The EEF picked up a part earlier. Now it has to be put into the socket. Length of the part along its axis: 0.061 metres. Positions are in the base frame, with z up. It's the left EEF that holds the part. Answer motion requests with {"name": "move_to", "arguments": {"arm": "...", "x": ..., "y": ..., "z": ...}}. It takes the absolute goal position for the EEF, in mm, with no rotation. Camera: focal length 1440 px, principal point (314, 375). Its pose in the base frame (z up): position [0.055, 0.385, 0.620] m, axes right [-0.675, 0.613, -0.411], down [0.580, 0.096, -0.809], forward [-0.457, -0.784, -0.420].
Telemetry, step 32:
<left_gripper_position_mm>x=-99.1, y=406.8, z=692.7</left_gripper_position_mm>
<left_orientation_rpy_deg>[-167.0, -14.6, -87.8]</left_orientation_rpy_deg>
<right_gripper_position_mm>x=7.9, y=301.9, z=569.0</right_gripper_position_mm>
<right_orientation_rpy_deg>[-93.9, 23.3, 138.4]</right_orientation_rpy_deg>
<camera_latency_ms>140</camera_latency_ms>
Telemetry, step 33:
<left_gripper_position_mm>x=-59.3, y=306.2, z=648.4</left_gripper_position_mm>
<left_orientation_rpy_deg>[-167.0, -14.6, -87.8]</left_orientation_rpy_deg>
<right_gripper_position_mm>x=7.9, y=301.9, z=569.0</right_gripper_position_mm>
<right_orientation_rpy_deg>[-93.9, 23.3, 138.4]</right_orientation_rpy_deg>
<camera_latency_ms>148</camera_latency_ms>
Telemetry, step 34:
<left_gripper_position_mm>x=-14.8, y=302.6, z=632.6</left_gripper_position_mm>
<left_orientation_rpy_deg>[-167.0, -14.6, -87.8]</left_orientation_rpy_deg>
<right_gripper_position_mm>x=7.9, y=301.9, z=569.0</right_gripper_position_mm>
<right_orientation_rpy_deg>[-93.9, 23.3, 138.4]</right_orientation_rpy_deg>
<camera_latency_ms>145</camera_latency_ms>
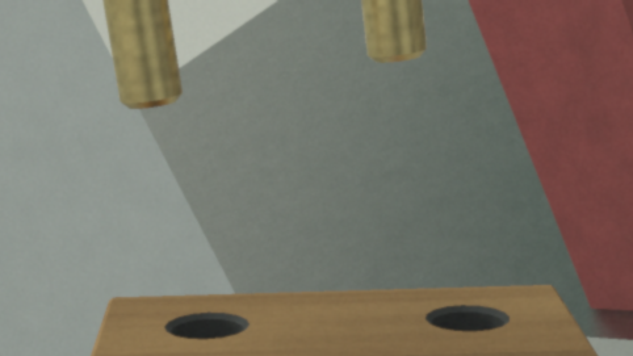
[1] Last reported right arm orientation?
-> [-93.9, 23.3, 138.4]
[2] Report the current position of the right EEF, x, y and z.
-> x=7.9, y=301.9, z=569.0
